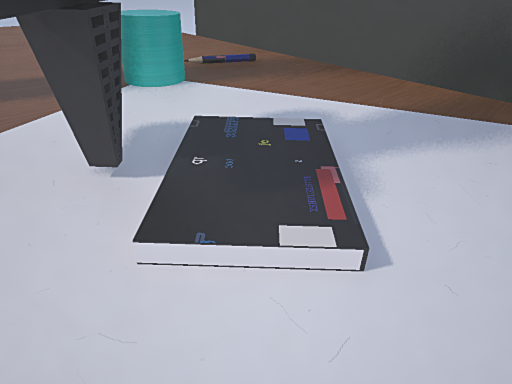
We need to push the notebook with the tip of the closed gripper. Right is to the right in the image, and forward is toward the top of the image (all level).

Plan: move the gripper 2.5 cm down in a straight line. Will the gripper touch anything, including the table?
Yes
